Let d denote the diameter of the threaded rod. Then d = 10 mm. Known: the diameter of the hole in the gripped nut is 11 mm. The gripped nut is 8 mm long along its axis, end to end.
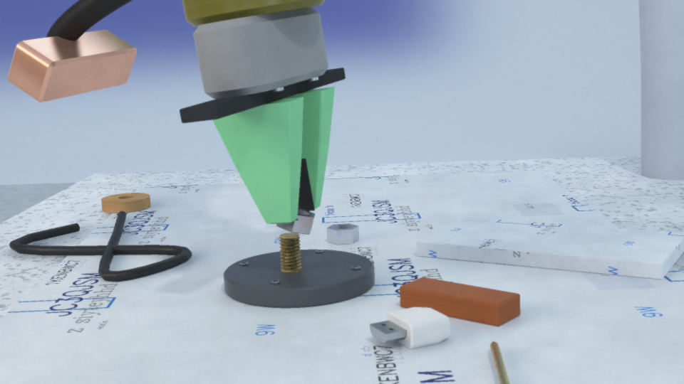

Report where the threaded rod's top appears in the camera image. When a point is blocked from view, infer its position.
(289, 234)
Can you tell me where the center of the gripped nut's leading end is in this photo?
(293, 228)
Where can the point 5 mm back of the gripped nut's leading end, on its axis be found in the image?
(296, 218)
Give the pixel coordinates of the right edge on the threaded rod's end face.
(299, 234)
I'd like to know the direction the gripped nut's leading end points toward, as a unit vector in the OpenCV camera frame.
[-0.25, 0.95, 0.18]
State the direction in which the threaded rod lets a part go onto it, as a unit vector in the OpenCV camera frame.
[0.04, 0.98, 0.19]
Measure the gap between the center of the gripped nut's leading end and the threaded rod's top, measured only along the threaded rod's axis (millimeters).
3.3
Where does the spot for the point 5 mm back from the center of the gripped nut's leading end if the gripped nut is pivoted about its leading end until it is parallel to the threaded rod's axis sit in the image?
(293, 218)
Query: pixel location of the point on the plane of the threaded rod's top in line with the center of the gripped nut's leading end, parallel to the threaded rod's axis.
(294, 235)
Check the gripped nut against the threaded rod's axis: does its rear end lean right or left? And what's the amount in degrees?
17° right
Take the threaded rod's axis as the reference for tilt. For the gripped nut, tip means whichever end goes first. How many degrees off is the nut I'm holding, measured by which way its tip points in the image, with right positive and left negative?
-17°
